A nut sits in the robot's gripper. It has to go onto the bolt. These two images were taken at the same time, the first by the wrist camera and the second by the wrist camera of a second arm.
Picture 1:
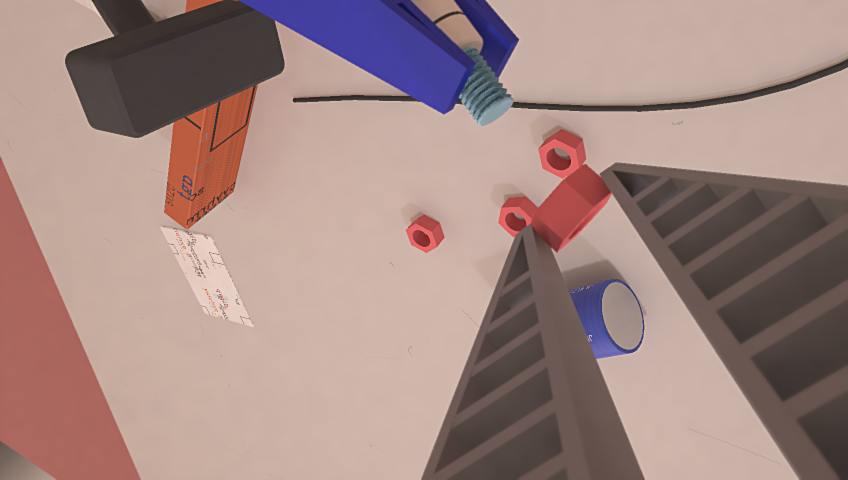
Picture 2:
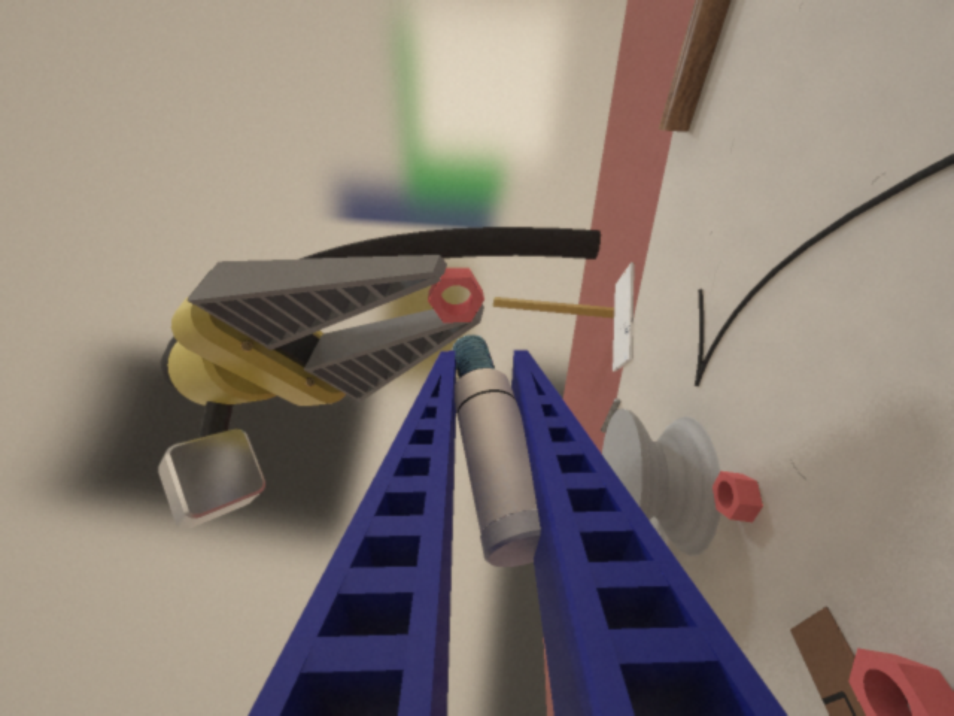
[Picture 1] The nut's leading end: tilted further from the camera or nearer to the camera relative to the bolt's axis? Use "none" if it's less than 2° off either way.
none
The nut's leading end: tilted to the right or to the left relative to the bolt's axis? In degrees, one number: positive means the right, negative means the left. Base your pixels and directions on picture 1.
-12
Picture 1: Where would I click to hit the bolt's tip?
(496, 113)
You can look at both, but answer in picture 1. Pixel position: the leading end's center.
(556, 195)
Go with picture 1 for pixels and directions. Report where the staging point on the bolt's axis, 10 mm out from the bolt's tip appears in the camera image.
(522, 148)
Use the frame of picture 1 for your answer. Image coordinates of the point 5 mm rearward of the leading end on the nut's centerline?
(573, 210)
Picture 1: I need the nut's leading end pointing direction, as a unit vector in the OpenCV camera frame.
[-0.70, -0.68, 0.24]
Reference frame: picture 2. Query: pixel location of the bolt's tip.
(469, 347)
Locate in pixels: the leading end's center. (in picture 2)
(456, 300)
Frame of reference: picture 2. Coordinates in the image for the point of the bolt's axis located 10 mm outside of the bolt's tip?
(463, 325)
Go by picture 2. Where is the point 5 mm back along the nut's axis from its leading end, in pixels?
(456, 294)
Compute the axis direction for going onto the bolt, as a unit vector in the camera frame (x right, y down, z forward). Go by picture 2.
[0.20, 0.67, -0.71]
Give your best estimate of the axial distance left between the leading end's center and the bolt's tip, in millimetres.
23.0 mm
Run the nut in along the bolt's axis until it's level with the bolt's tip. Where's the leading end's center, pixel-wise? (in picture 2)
(469, 347)
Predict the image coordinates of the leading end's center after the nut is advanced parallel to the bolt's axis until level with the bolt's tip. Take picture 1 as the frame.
(496, 113)
